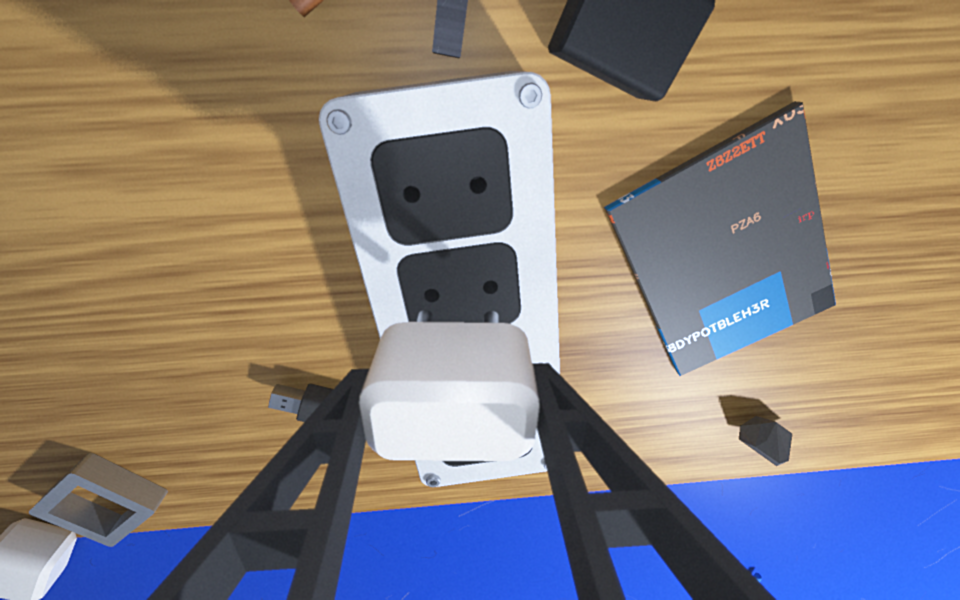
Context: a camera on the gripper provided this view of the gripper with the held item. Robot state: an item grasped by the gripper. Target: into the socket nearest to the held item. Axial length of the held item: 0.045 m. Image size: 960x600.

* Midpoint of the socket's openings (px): [461, 291]
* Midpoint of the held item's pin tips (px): [458, 315]
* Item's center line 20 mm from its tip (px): [455, 357]
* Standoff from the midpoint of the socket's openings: 14 mm
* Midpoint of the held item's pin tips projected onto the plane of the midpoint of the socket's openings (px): [457, 293]
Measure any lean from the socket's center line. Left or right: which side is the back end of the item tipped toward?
Left
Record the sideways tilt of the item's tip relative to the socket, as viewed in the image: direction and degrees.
Right, 4°
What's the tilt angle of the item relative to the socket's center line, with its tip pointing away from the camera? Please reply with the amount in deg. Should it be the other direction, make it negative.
-1
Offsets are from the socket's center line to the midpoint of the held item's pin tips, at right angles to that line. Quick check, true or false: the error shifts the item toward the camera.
False
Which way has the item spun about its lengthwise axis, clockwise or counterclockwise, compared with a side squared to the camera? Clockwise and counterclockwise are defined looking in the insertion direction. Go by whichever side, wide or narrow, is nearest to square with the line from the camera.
Counterclockwise
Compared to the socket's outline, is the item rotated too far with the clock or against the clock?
with
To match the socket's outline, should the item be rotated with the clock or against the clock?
against
